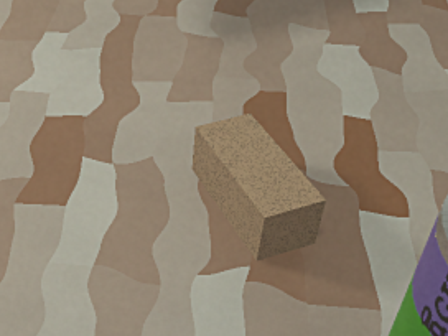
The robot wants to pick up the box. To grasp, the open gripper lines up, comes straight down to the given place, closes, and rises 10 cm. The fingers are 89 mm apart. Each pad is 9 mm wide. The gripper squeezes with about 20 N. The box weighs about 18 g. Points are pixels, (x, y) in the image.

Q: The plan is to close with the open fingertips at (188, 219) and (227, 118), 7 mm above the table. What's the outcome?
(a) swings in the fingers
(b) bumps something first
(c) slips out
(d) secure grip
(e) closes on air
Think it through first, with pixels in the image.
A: Way in: clear.
The fingers overlap it by 23 mm from their tips.
They meet a corner or a slope.
That's too steep for friction to hold.
Answer: c
